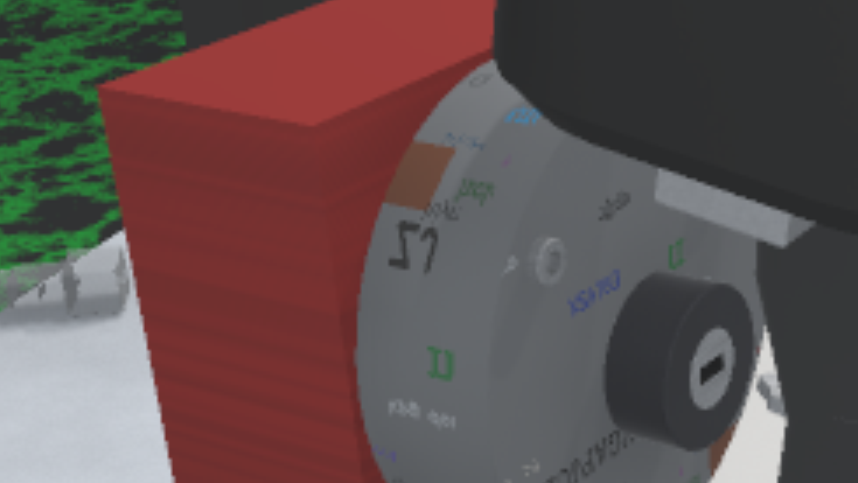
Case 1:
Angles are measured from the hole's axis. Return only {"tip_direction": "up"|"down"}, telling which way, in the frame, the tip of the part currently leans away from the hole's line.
{"tip_direction": "up"}
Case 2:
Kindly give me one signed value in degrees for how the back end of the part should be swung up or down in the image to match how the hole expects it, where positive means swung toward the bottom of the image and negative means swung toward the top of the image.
-25°
